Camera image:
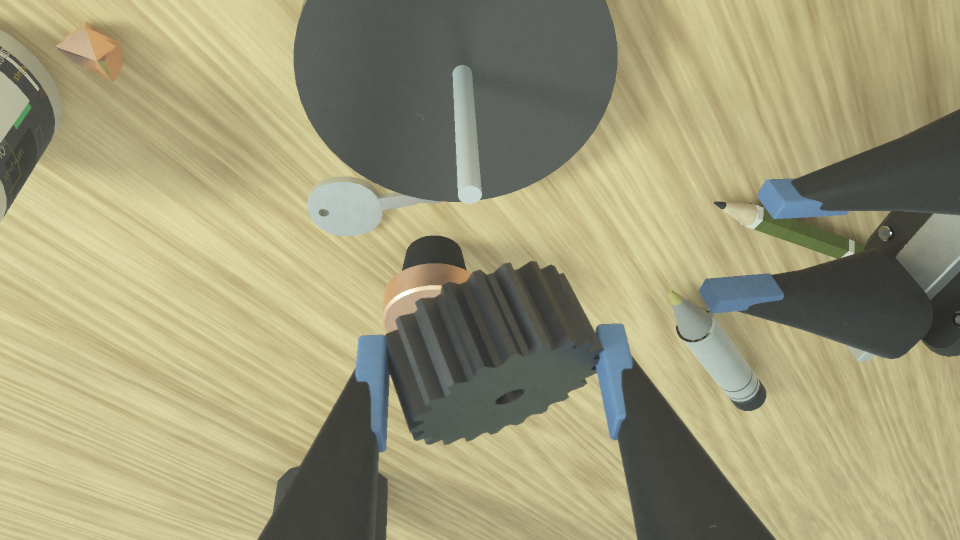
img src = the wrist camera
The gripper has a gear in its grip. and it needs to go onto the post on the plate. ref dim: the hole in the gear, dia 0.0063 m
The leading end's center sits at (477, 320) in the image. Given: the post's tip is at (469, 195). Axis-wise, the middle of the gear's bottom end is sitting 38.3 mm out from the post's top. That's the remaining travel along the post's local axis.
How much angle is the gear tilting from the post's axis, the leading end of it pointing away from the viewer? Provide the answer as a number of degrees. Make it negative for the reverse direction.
-12
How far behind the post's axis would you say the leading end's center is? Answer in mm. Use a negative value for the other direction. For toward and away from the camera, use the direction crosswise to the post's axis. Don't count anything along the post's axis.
1.3
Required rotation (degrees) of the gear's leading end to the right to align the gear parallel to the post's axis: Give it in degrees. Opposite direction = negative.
18
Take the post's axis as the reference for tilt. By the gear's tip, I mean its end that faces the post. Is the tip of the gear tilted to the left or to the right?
The tip is tilted to the left.
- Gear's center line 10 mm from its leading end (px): (495, 362)
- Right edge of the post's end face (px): (481, 194)
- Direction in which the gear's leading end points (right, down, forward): [-0.36, -0.80, 0.48]
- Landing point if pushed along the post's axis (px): (469, 198)
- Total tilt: 21 degrees
